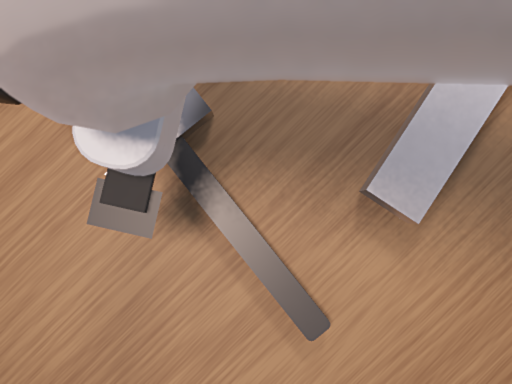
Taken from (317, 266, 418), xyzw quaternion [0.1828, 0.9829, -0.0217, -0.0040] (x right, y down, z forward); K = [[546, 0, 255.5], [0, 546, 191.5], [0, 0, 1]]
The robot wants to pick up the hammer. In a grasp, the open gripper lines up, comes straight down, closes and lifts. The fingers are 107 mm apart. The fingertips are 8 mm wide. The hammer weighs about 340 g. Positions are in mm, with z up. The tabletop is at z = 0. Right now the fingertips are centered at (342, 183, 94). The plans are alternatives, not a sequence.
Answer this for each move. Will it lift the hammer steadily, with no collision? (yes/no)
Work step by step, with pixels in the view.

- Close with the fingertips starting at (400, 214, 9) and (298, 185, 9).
Open fingertips: (127, 192) and (241, 106)
Their height above the table: 9 mm
Way in: clear.
The fingers overlap it by 8 mm from their tips.
Width at the pads: 21 mm
Once gripped, the pads press on it head-on.
Weight: about 340 g
Center of mass: (174, 143), 8 mm horizontally from the middle of where it's gripped
The pads can hold that.
Answer: yes

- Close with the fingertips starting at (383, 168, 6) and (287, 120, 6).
Open fingertips: (128, 126) and (223, 24)
Their height above the table: 6 mm
Way in: clear.
Between the pads: nothing. They close 7 mm to the side of it.
Answer: no

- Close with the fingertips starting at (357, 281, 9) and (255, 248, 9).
Open fingertips: (213, 253) and (324, 164)
Their height above the table: 9 mm
Way in: clear.
The fingers overlap it by 8 mm from their tips.
Width at the pads: 23 mm
Once gripped, the pads press on it about 15° from head-on.
Weight: about 340 g
Center of mass: (174, 143), 82 mm horizontally from the middle of where it's gripped
That's more twist than the pads can resist.
Answer: no
